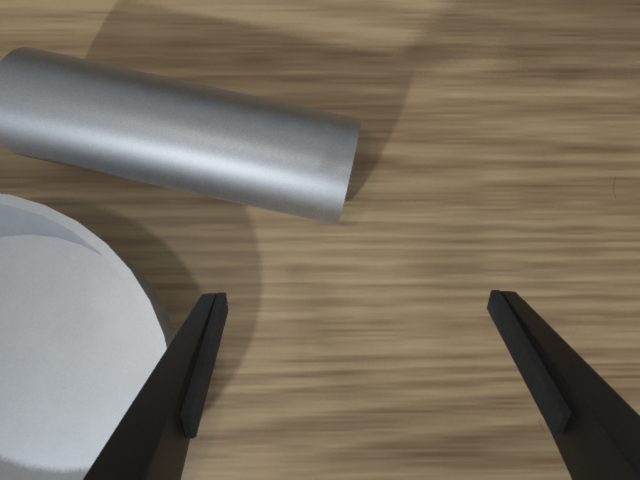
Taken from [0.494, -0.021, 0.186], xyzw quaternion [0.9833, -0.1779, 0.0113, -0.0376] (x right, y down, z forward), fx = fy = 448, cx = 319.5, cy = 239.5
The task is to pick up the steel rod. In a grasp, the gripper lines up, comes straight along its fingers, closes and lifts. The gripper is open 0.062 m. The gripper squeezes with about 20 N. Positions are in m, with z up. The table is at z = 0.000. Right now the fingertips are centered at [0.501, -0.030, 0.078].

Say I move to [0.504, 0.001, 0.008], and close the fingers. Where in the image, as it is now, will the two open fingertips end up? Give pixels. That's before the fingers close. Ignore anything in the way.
[241, 214] and [396, 213]

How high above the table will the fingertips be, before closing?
0.008 m

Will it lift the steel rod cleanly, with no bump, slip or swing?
No.

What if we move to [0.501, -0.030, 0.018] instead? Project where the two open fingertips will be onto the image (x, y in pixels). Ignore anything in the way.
[259, 291] and [426, 290]

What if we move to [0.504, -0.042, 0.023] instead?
[275, 319] and [447, 317]

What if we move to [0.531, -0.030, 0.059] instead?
[339, 260] and [558, 258]

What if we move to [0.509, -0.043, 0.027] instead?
[289, 317] and [466, 315]
